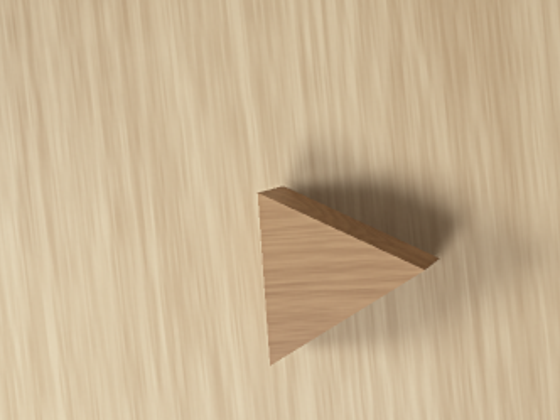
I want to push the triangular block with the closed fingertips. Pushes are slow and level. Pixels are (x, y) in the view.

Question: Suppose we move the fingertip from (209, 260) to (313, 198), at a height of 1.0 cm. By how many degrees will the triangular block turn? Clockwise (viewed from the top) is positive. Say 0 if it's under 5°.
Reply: 42
